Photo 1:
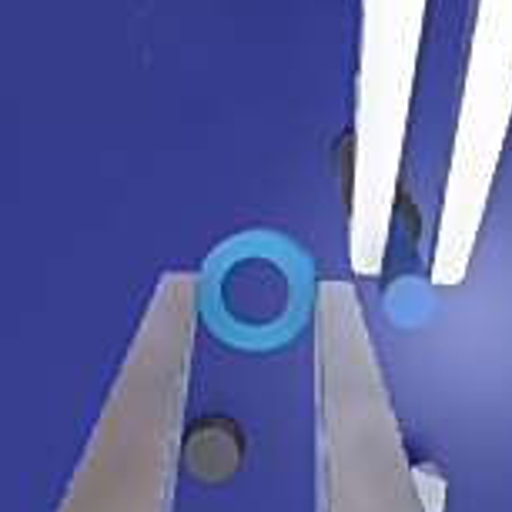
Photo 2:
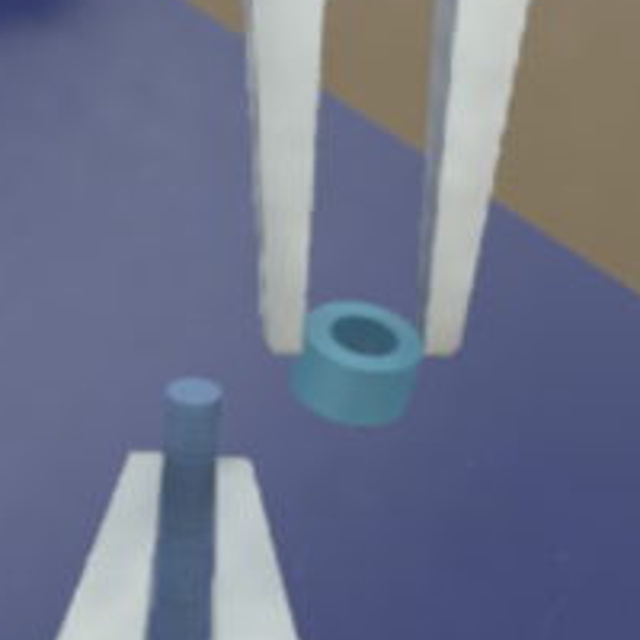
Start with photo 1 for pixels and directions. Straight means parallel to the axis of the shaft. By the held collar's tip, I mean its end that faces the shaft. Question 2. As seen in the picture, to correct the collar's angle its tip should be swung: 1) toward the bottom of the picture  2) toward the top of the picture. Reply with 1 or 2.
2

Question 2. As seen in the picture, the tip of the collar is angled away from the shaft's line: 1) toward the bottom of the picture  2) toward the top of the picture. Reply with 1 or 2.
1

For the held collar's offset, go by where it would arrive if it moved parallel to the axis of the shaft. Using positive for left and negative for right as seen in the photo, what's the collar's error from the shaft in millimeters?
+24.1 mm

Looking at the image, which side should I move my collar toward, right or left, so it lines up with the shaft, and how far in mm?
Right, 24.1 mm

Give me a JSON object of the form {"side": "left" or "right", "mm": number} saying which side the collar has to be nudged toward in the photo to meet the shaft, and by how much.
{"side": "right", "mm": 24.1}

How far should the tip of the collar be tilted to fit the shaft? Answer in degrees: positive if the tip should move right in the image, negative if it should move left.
-5°

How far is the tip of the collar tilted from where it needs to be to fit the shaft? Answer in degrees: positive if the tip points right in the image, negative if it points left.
+5°

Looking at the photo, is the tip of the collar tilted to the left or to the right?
To the right.

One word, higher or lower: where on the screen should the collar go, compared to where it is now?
lower

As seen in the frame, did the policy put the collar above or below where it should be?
Above
